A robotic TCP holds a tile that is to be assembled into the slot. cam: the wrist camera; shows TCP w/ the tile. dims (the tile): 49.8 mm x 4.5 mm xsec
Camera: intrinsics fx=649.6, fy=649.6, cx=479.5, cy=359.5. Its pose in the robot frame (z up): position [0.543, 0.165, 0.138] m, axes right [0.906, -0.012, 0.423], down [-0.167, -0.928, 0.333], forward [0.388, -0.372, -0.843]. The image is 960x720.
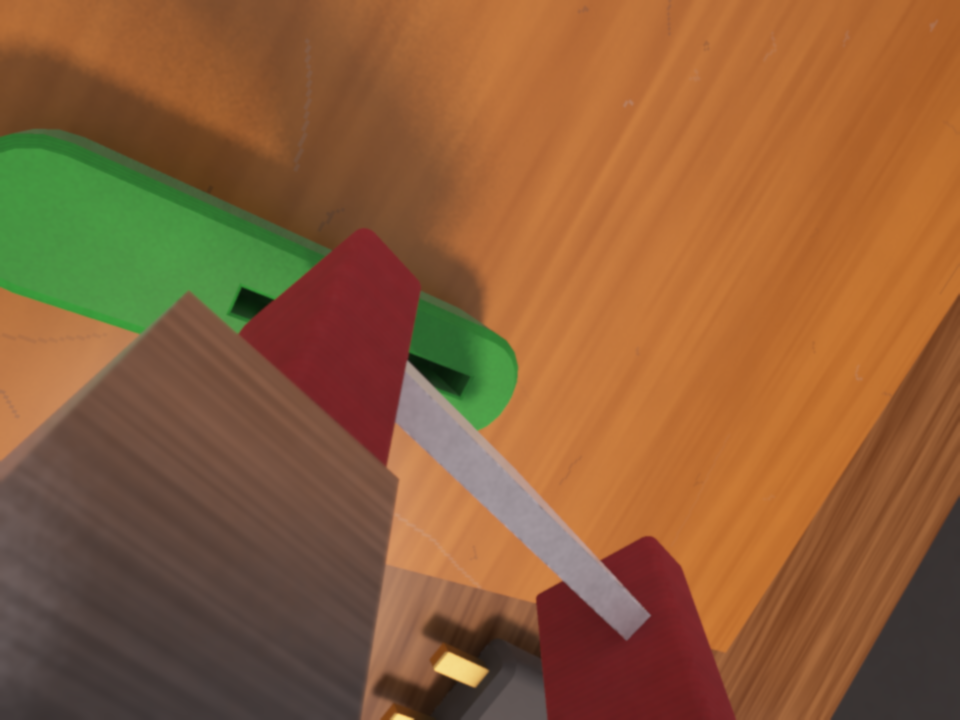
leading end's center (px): (425, 395)
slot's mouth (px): (363, 348)
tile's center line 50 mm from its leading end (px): (524, 517)
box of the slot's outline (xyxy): [230, 287, 471, 397]
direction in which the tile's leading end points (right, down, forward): [-0.31, -0.23, 0.92]
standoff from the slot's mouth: 12.5 mm
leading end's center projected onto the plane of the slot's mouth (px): (403, 372)
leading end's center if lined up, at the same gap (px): (382, 370)
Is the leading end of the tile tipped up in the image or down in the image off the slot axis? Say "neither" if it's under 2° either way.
down
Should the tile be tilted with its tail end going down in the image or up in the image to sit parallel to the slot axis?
down
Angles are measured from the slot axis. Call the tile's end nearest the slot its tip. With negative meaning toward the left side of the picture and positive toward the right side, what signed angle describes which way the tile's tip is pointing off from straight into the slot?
+7°
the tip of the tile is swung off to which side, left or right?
right
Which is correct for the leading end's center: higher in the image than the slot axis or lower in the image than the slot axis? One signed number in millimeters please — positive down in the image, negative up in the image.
6.4
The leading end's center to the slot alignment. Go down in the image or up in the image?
up
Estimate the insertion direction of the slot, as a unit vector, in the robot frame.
[0.00, 0.00, -1.00]
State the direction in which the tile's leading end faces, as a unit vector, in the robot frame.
[0.12, -0.12, -0.99]
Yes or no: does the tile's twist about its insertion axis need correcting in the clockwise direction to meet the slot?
No
